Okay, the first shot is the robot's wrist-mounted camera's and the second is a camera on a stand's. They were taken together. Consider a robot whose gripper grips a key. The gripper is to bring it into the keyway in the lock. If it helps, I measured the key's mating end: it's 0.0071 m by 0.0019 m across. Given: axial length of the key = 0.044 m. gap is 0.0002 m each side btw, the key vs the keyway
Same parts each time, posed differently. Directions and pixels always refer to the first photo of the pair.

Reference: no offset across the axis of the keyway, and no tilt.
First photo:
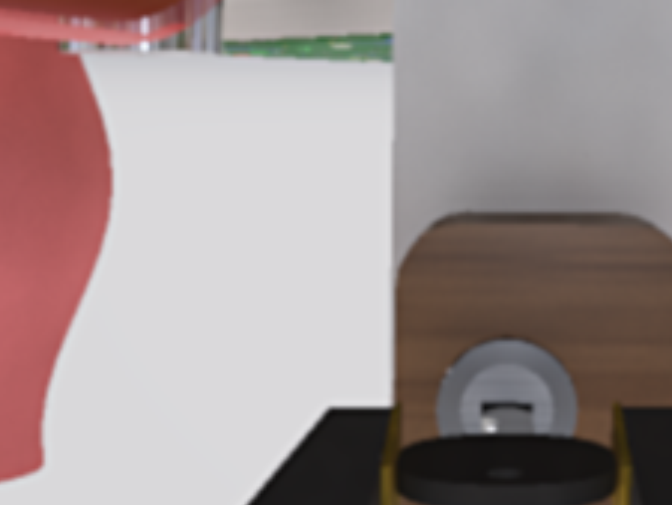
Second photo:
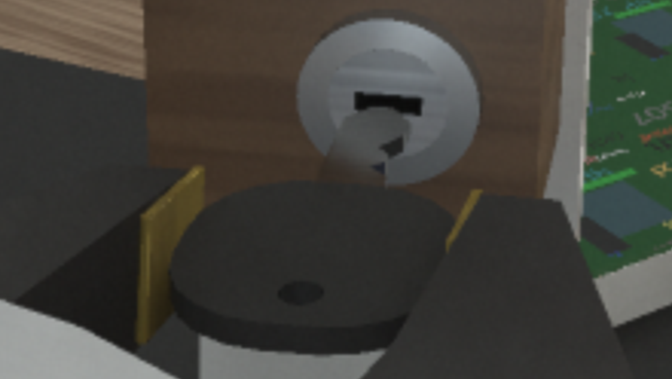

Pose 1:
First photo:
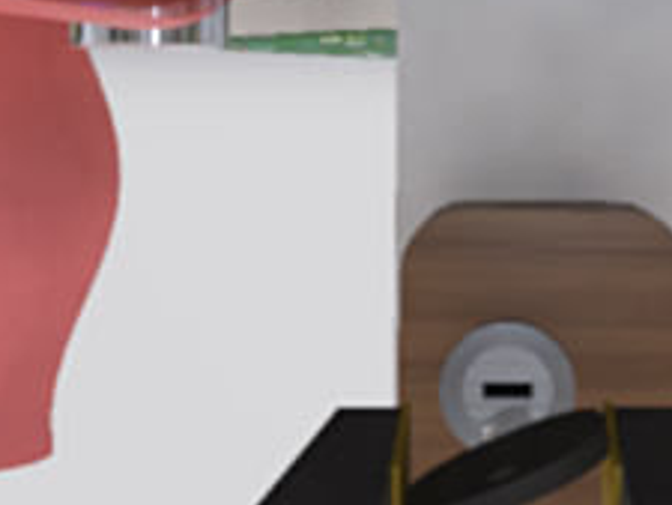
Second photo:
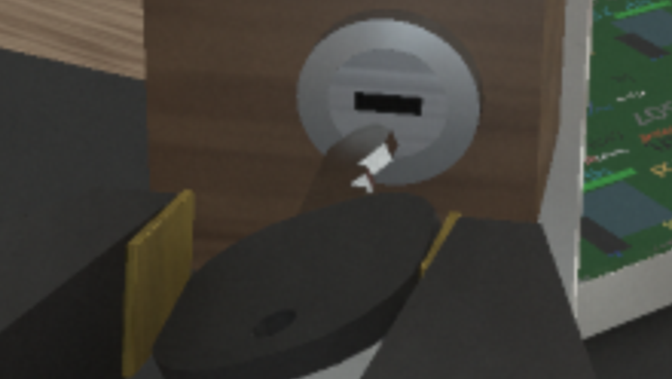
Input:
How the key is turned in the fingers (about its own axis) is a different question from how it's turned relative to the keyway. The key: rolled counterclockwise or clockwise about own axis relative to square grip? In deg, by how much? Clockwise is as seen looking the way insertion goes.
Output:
Counterclockwise, 23 degrees
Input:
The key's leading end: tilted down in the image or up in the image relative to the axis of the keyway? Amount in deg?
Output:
0 degrees
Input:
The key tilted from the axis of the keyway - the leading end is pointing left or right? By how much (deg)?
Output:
0 degrees
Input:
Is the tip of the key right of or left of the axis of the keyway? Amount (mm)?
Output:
0 mm
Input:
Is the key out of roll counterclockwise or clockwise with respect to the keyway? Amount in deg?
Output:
Counterclockwise, 23 degrees
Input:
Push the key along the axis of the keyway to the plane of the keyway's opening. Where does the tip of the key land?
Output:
[507, 400]

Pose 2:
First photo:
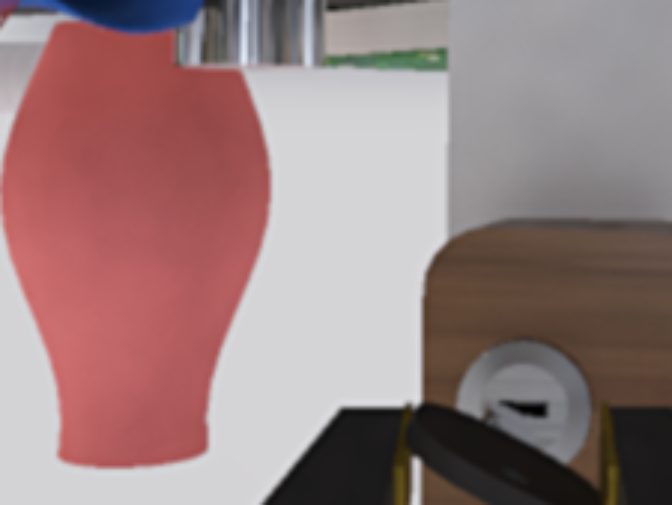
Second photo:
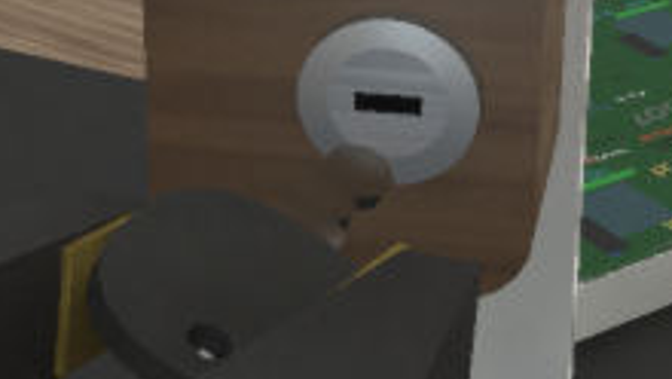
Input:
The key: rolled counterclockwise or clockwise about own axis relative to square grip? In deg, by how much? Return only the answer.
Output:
Clockwise, 27 degrees
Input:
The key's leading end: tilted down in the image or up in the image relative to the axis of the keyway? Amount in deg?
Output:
0 degrees
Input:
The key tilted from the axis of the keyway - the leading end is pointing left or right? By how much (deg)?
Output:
Left, 11 degrees
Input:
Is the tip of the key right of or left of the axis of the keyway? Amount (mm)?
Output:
0 mm
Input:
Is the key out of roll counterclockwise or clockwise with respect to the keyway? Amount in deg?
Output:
Clockwise, 27 degrees
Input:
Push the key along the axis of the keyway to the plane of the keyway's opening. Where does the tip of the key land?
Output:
[520, 400]

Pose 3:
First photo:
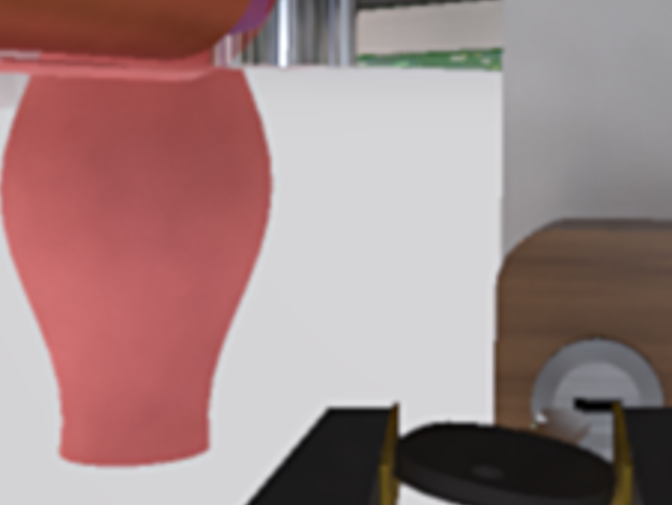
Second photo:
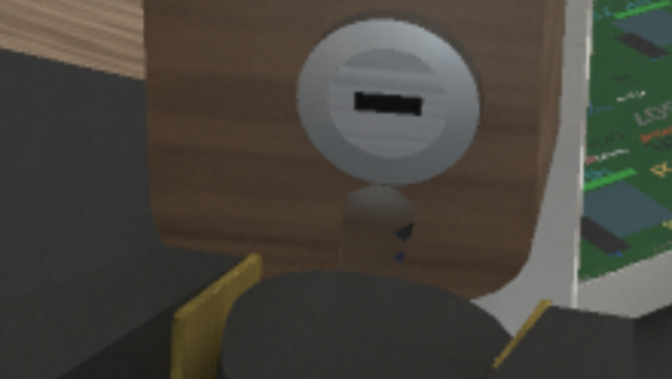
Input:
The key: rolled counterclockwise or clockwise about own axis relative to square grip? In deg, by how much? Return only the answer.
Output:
Clockwise, 10 degrees
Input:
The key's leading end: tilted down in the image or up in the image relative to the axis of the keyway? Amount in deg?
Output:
0 degrees
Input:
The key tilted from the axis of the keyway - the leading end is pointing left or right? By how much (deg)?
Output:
Right, 9 degrees
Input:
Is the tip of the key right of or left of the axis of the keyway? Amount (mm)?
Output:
Left, 2 mm
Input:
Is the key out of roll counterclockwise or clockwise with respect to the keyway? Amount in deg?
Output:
Clockwise, 10 degrees
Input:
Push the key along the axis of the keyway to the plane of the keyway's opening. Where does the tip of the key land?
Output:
[581, 393]

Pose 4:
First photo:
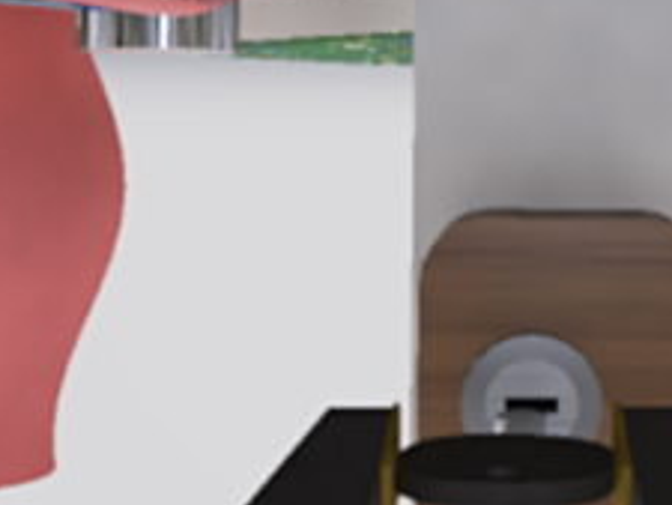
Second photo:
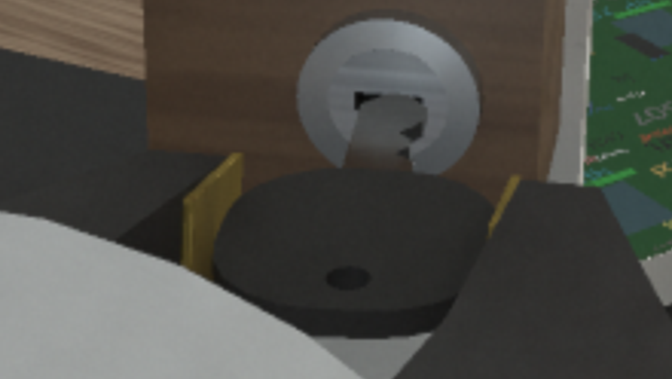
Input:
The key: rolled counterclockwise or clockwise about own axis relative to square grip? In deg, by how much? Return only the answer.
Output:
0 degrees
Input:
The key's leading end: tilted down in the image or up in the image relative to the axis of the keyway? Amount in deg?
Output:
0 degrees
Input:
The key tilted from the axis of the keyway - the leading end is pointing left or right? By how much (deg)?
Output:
Right, 4 degrees
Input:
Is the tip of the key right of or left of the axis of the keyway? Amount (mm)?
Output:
Left, 1 mm
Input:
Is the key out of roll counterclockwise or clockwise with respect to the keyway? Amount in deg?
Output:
0 degrees
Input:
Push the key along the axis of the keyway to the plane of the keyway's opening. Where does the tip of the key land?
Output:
[522, 414]

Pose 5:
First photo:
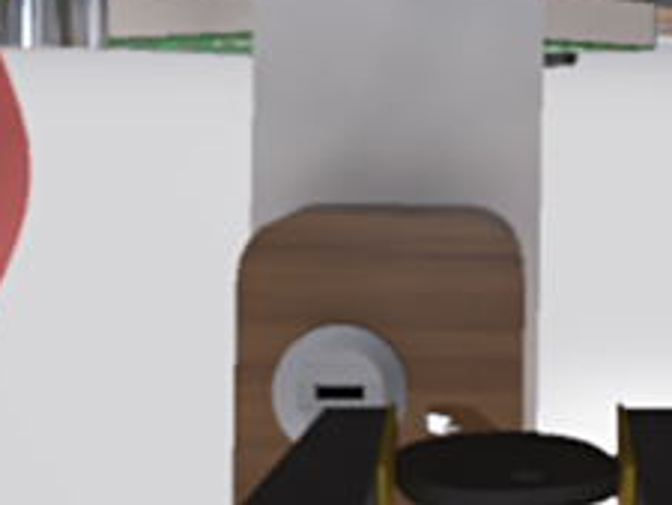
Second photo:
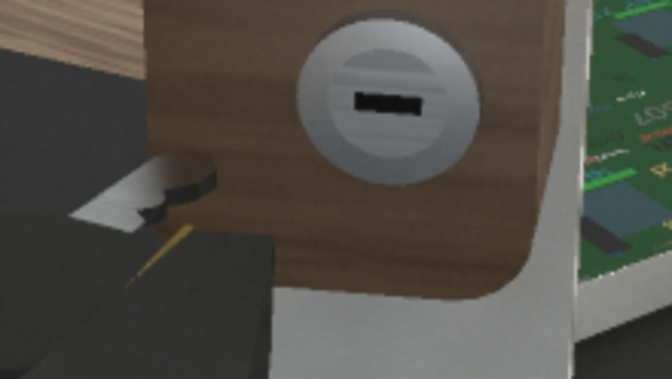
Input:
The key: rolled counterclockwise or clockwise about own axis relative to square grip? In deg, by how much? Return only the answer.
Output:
0 degrees
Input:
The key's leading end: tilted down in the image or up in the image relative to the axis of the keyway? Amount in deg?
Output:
Up, 2 degrees
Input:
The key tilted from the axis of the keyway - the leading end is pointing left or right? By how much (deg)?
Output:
Left, 17 degrees
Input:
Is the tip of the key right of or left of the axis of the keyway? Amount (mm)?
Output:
Right, 16 mm
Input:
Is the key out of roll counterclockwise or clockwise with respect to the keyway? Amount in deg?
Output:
0 degrees
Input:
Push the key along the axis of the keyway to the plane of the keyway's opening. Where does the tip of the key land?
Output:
[447, 389]
